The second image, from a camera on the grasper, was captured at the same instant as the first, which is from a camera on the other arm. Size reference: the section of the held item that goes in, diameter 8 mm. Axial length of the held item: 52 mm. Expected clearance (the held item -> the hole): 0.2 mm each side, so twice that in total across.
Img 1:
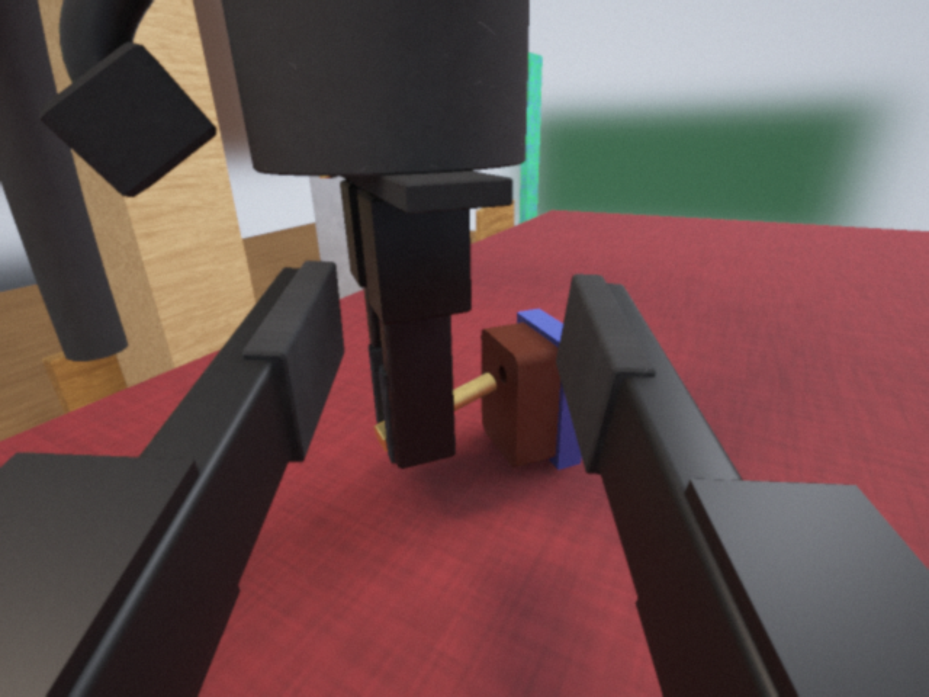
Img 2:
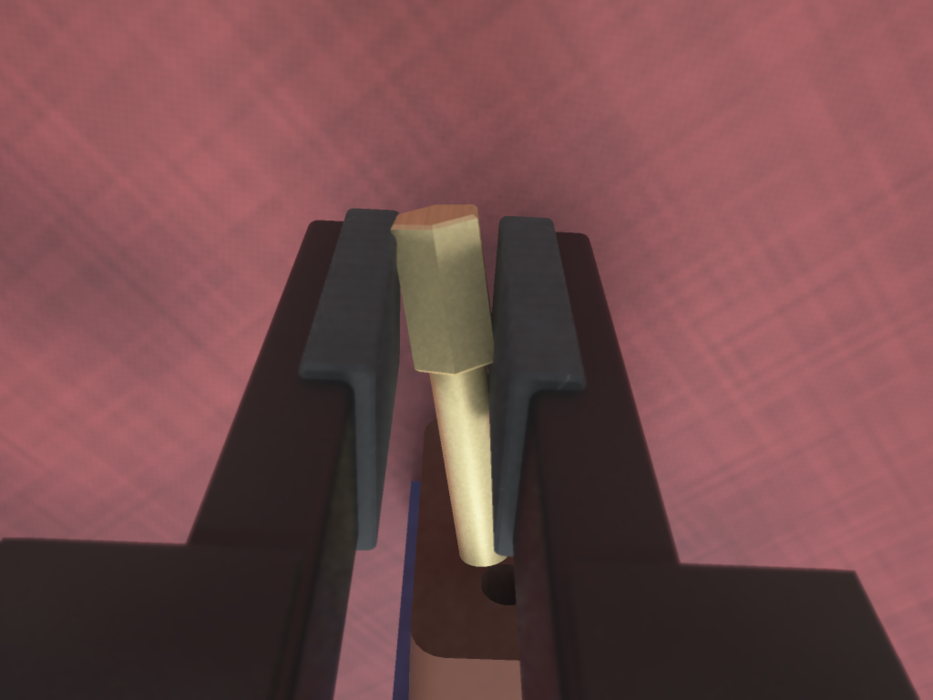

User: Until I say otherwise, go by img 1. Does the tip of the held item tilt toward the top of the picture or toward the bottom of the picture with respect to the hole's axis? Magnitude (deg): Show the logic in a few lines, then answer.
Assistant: Tip at [490, 381]
50 mm back along its center line: [385, 437]
If it were straight, that would be at [373, 405]
The difference has a component of 33.4 px toward the bottom of the picture
At about 2.6 px/mm, that's 33.4 / 2.6 = 12.8 mm
Its back end leans asin(12.8 / 50) = 15° that way, so its tip points toward the top of the picture
=> 15 degrees up
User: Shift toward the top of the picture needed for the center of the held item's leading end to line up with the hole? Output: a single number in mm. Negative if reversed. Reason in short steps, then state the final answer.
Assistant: Tip at [490, 381], hole at [502, 374]
Gap along the axis ≈ 7.3 mm
Pushed straight in, it lands at [506, 378]
Its miss has a component of 4.5 px toward the bottom of the picture
Scale that way ≈ 2.33 px/mm
Offset = 4.5 / 2.33 = 1.9 mm
=> 1.9
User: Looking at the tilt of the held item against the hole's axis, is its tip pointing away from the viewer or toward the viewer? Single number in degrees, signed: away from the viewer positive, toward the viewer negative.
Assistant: 4
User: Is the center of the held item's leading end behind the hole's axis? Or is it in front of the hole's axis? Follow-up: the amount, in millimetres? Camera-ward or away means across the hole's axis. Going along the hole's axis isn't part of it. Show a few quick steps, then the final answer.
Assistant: Img 1: tip at [490, 381], hole at [502, 374]
Img 2: tip at [485, 550], hole at [506, 584]
Let g be the gap along the axis, d the offset away from img 1's camera, and s the offset downward in img 1
s ≈ 1.9 mm
In img 1 it looks 5.5 mm out along the axis: 0.93 g + 0.38 d = 5.5
In img 2 it looks -3.8 mm across the axis (right is positive): 0.8 d - 0.61 s = -3.8
Solving: g = 7.3 mm, d = -3.3 mm
=> 3.3 mm in front
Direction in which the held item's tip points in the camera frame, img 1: [0.83, -0.40, 0.38]
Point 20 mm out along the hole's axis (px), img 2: [517, 489]
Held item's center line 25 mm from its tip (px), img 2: [463, 402]
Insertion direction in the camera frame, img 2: [-0.05, 0.84, 0.55]
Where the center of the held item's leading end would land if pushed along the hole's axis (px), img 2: [482, 583]
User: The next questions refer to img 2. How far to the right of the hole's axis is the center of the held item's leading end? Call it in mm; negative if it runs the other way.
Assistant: -3.8
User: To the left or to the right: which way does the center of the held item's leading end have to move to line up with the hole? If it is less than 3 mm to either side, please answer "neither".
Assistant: Right
